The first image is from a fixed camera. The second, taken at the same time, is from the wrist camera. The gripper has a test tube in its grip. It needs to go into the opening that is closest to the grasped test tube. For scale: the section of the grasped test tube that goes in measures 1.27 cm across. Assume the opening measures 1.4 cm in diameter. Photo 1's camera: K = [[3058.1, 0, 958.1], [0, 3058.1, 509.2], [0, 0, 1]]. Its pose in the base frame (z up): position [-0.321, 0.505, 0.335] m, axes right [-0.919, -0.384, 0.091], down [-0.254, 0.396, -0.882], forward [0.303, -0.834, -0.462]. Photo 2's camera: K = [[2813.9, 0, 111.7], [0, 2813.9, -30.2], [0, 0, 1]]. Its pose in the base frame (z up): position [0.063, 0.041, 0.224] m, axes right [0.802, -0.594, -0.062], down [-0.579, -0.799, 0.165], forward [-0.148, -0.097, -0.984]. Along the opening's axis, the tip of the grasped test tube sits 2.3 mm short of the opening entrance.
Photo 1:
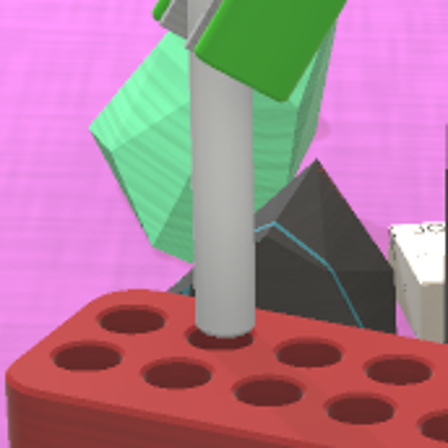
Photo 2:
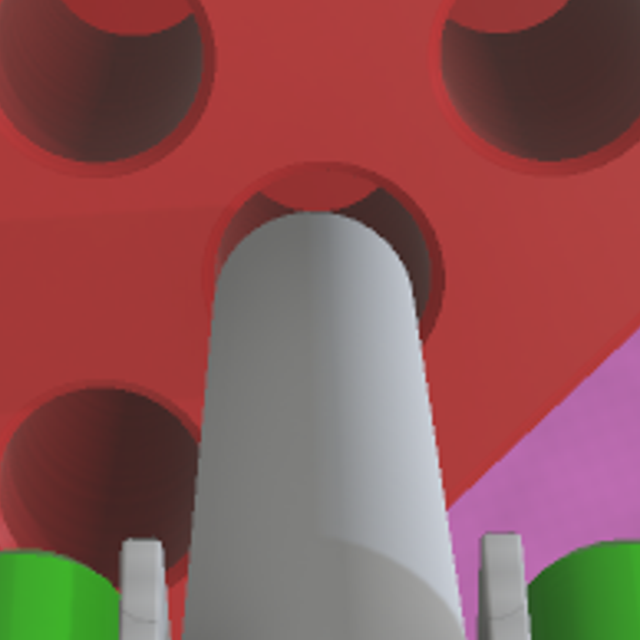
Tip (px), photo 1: (225, 326)
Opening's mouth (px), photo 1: (220, 335)
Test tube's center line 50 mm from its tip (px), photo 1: (221, 108)
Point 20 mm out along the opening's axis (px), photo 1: (218, 250)
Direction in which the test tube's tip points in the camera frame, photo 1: [-0.09, 0.88, 0.46]
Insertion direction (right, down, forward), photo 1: [-0.09, 0.88, 0.46]
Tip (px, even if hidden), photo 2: (313, 304)
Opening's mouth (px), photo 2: (322, 279)
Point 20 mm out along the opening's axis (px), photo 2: (326, 374)
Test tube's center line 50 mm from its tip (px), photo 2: (322, 608)
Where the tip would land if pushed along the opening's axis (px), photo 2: (313, 294)
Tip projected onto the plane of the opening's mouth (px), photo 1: (226, 336)

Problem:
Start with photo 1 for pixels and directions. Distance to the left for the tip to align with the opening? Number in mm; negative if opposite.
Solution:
1.2

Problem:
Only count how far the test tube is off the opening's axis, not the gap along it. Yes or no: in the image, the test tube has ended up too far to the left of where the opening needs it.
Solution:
No

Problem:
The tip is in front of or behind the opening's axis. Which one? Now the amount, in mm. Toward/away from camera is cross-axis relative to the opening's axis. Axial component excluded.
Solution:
In front, 0.3 mm

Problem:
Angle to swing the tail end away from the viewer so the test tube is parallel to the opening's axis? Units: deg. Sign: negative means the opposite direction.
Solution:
0
